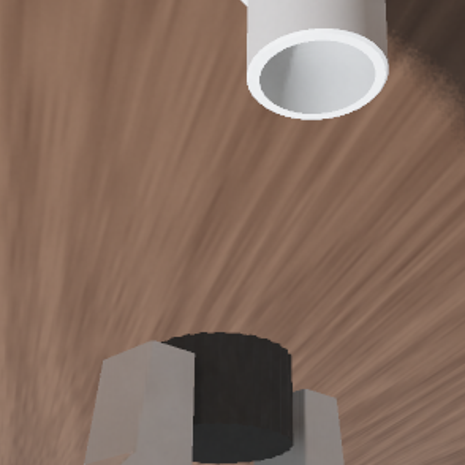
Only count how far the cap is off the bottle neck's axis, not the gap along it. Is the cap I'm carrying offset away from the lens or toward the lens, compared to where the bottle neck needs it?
It's offset away from the lens.

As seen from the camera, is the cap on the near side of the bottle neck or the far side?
far

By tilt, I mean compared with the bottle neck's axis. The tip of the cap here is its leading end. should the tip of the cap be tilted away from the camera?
no

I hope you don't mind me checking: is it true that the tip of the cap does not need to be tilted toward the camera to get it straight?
No

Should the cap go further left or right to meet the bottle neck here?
right

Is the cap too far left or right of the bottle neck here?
left
